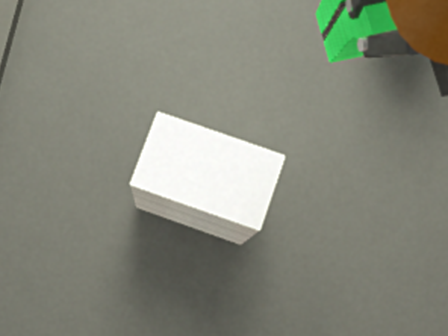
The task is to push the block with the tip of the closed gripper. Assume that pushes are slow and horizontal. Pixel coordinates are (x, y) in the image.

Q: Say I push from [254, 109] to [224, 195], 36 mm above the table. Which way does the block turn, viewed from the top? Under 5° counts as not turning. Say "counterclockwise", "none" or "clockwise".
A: clockwise
